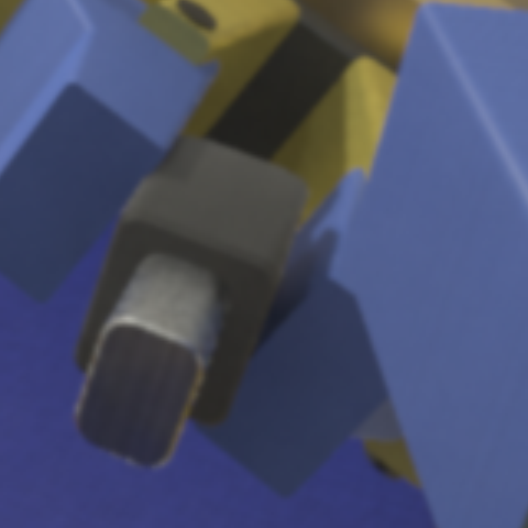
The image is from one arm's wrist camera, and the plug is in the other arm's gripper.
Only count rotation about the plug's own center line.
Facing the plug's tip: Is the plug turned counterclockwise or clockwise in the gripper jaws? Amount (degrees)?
Counterclockwise, 18°
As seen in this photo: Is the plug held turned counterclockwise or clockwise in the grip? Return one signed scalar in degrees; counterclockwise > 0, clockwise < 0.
+18
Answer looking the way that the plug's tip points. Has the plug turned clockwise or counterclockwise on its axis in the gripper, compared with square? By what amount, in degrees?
Clockwise, 18°
